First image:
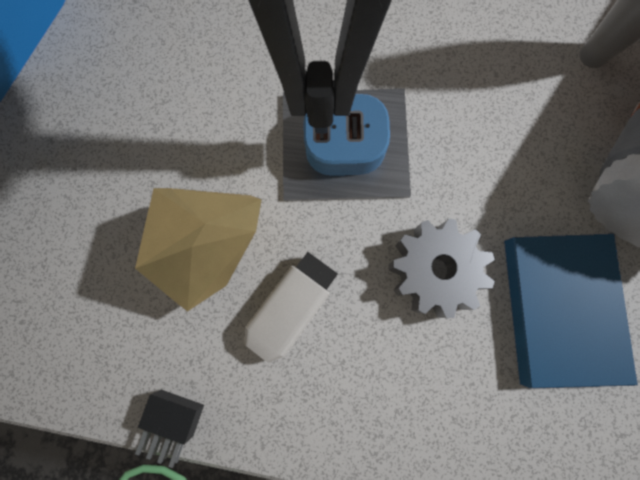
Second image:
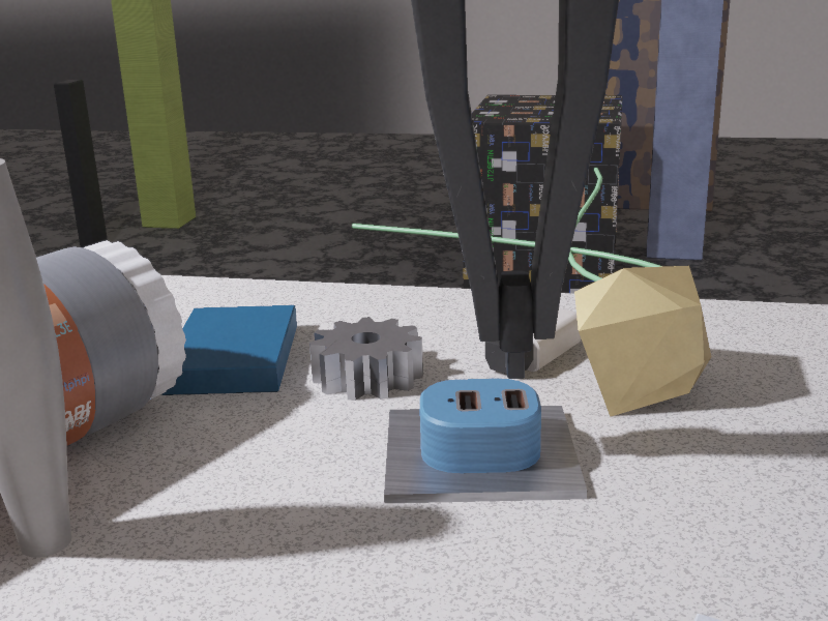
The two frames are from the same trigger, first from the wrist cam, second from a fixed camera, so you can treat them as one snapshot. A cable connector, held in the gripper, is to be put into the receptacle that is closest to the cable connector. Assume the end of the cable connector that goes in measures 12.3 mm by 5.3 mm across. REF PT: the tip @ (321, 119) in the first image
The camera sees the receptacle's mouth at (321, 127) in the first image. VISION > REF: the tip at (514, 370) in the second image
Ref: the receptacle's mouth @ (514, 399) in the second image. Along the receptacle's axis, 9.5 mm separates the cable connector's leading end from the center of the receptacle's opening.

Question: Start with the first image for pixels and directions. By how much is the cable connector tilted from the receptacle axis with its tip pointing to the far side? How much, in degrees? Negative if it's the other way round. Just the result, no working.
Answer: 0

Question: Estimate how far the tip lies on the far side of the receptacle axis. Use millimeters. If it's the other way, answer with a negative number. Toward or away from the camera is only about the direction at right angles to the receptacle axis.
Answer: -1.1

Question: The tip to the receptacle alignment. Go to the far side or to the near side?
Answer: Far side
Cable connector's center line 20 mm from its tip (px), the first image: (319, 95)
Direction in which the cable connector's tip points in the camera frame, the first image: [0.03, 0.17, 0.99]
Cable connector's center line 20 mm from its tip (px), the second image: (515, 311)
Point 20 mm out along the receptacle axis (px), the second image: (515, 341)
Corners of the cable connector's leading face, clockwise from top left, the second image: (505, 362), (521, 362), (524, 379), (507, 379)
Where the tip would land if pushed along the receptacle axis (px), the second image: (514, 397)
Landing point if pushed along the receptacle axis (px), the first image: (321, 129)

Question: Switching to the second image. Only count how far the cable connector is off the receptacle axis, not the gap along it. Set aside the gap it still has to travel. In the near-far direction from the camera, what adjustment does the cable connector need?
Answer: Move it nearer the camera.

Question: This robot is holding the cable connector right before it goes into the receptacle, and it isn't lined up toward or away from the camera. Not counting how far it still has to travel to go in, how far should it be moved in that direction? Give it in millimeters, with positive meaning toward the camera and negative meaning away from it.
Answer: +1.1 mm
